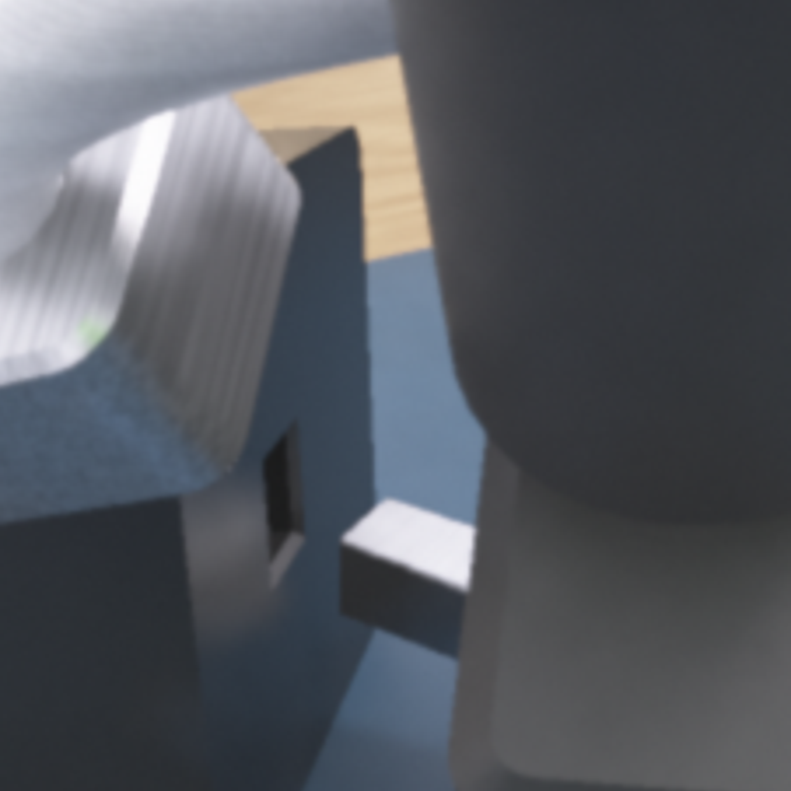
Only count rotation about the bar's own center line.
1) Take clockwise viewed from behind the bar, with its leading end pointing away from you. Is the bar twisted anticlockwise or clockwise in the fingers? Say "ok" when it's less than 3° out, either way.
clockwise
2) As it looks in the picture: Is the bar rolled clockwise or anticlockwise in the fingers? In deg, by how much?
30° clockwise
